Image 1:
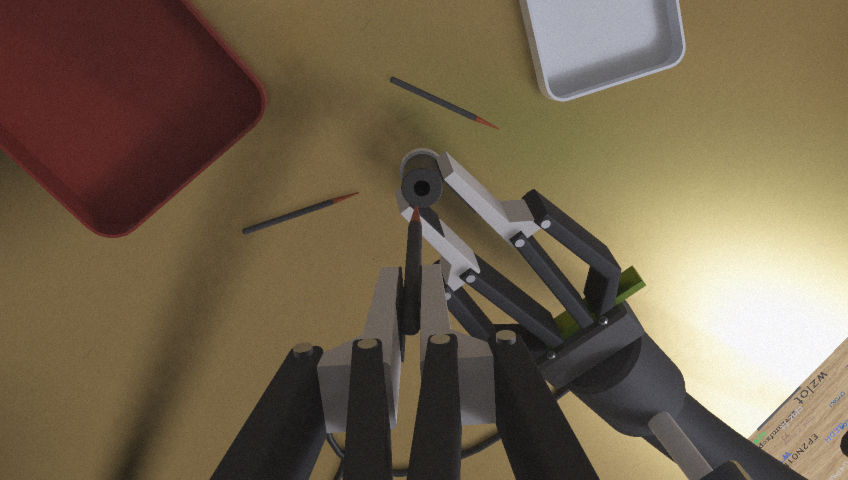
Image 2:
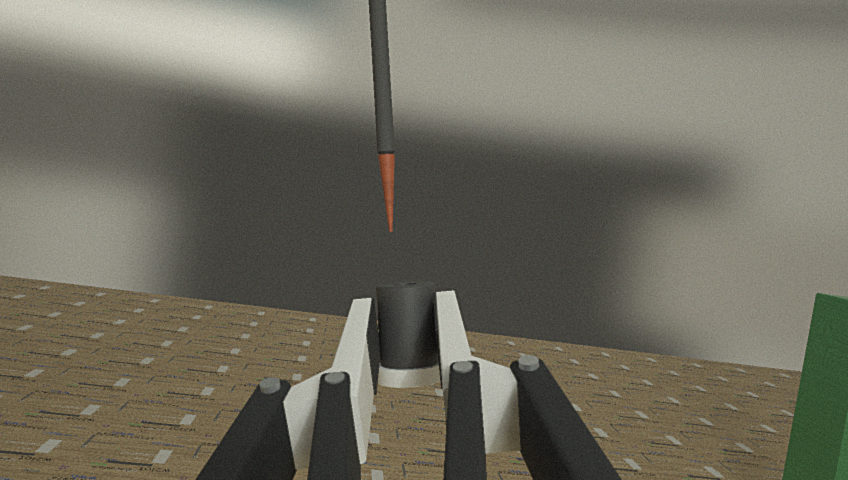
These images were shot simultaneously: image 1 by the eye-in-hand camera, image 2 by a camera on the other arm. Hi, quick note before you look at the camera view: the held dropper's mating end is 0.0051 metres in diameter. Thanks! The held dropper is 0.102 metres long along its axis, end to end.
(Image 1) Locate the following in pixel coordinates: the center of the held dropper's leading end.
[416, 206]
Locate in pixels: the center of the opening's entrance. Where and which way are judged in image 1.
[421, 188]
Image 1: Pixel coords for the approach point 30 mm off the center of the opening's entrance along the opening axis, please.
[421, 211]
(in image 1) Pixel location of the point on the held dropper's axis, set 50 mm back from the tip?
[413, 253]
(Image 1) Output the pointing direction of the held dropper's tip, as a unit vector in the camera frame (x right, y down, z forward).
[0.01, -0.37, 0.93]
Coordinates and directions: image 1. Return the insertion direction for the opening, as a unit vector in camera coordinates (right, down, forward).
[0.01, -0.37, 0.93]
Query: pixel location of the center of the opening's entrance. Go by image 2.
[404, 284]
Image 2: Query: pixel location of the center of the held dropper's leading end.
[390, 231]
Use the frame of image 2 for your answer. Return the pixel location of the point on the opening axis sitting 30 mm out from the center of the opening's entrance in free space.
[399, 185]
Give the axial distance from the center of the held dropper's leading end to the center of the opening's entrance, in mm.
16.3 mm
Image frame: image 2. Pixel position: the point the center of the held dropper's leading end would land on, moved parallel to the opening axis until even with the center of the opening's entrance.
[393, 284]
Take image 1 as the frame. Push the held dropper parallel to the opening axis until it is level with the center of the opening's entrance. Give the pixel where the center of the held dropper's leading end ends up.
[416, 194]
